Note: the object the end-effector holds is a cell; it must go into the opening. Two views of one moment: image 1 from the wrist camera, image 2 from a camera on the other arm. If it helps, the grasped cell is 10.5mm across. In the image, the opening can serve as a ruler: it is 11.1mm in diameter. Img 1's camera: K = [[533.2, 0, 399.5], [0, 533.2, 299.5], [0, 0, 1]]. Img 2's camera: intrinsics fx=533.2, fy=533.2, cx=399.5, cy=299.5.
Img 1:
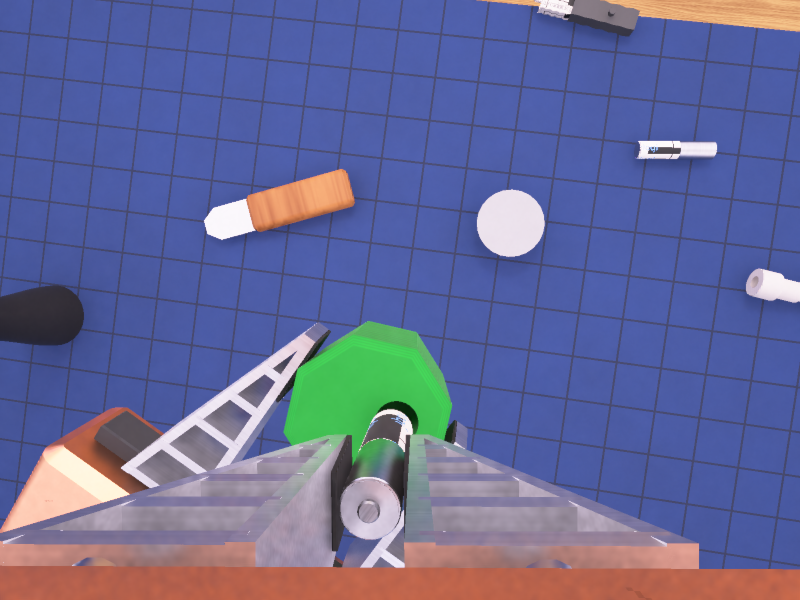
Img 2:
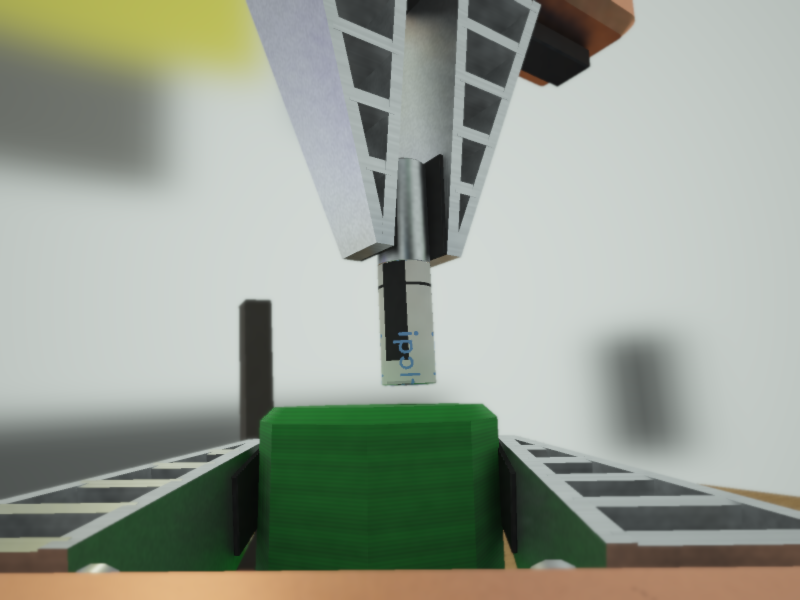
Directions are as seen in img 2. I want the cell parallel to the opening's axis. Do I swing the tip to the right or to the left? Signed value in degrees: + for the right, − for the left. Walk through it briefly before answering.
Tip at (409, 385)
30 mm back along its center line: (402, 233)
If it were straight, that would be at (406, 234)
The difference has a component of 3.6 px to the left
At about 4.98 px/mm, that's 3.6 / 4.98 = 0.7 mm
Its tail end leans asin(0.7 / 30) = 1° that way, so its tip points to the right
Answer: -1
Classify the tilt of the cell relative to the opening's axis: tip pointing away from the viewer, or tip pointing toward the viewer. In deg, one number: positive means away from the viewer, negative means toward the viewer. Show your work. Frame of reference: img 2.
If it were straight, the cell would be seen about 91° from end-on
It's seen about 89° from end-on
Its tail end leans 91 - 89 = 2° toward the viewer, so its tip points away from the viewer
Answer: 2
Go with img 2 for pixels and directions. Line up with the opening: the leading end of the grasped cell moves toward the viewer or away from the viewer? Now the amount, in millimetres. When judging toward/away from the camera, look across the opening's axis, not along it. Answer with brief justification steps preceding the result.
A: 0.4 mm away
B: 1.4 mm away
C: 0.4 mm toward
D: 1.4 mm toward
Img 2: tip at (409, 385), opening at (412, 404)
Img 1: tip at (391, 430), opening at (396, 423)
Let g be the gap along the axis, d the offset away from img 2's camera, and s the offset to the right in img 2
s ≈ -0.5 mm
In img 2 it looks 3.6 mm out along the axis: 1.0 g + 0.01 d = 3.6
In img 1 it looks 1.9 mm out along the axis: 0.26 g - 0.85 d + 0.45 s = 1.9
Solving: g = 3.6 mm, d = -1.4 mm
Answer: B
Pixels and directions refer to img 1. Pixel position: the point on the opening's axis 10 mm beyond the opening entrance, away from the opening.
(395, 434)
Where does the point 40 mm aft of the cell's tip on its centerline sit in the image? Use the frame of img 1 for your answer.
(372, 499)
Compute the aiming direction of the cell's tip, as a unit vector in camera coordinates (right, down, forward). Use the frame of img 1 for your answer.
[0.06, -0.05, 1.00]
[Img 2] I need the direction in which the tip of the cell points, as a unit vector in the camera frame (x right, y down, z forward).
[0.04, 0.99, -0.15]
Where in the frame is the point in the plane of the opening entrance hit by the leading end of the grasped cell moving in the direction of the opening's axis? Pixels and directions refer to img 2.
(409, 404)
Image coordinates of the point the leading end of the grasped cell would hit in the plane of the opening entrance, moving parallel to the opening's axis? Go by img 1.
(391, 426)
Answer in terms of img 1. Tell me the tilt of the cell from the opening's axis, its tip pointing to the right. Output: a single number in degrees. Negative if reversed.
2
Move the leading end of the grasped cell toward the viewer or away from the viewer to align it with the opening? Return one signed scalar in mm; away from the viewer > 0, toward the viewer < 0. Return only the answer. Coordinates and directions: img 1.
-1.0
